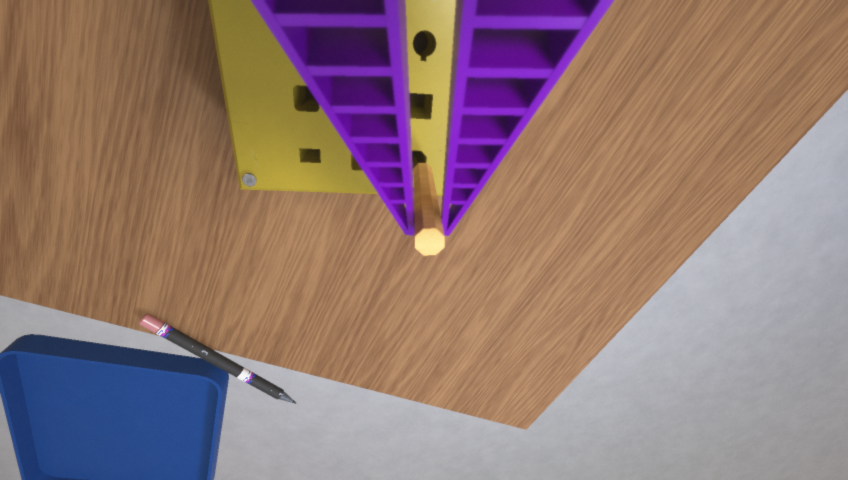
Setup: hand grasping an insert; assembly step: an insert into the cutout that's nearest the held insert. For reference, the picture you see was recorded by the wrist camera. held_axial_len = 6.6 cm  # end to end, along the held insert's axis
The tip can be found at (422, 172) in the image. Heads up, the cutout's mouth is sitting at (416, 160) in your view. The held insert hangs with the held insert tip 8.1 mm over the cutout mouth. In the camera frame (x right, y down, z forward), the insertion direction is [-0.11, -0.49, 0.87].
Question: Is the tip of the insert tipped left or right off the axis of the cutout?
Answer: Right
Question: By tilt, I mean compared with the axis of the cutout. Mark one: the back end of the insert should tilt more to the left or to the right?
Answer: right
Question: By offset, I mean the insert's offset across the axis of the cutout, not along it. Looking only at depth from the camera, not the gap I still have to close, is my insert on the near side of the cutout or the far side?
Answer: It's on the far side.
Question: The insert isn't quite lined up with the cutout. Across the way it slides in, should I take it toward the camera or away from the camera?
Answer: toward
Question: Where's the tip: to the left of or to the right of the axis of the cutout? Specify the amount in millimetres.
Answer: 1 mm right
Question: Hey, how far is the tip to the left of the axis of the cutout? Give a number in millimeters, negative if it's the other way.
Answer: -1
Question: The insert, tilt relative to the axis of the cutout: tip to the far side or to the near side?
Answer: Far side
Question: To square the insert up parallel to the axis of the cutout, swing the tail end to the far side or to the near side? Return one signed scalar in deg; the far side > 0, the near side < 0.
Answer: 3.9
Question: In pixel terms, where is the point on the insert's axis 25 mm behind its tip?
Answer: (424, 191)
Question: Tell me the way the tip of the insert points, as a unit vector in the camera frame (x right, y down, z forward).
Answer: [-0.03, -0.45, 0.89]
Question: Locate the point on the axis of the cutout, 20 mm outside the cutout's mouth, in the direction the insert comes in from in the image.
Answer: (420, 176)
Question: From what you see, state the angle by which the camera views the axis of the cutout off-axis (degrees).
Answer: 18.0
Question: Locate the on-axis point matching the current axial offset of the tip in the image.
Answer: (418, 166)
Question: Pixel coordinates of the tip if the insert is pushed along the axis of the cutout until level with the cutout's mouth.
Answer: (420, 166)
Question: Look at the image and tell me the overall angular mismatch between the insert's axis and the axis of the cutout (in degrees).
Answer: 5.1
